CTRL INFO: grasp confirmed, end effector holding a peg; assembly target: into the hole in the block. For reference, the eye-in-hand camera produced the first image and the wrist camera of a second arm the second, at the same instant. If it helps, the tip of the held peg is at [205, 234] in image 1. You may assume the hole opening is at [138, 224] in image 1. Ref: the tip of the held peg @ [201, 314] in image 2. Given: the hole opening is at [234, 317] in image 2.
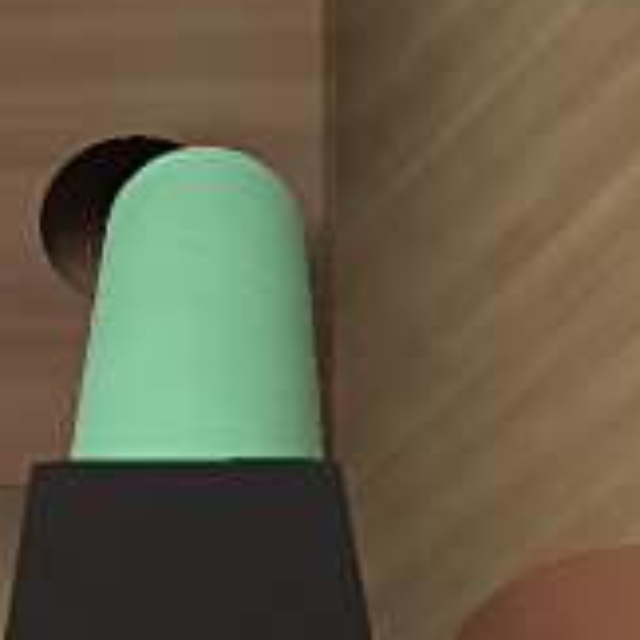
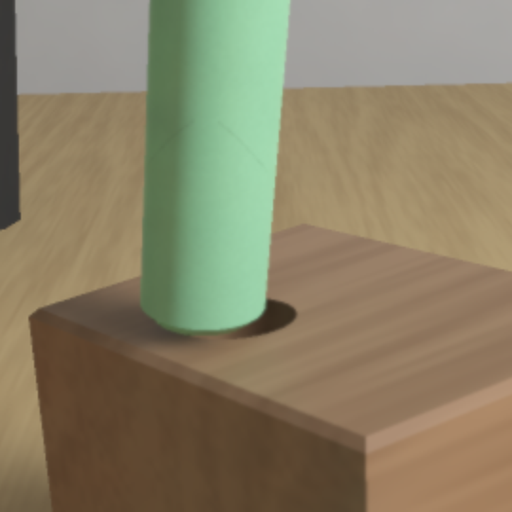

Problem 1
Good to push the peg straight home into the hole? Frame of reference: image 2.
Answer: No. Tilt the peg's tail end 6 degrees to the left and 7 degrees away from the viewer, pivoting on its tip. Shift the peg 5.0 mm to the right and 4.1 mm away from the viewer. Then slide it straight in.
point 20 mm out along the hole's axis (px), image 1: [133, 339]
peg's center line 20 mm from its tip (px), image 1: [202, 318]
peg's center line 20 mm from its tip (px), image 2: [208, 191]
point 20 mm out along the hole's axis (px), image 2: [226, 193]
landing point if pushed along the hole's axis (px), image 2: [202, 329]
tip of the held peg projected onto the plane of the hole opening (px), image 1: [205, 221]
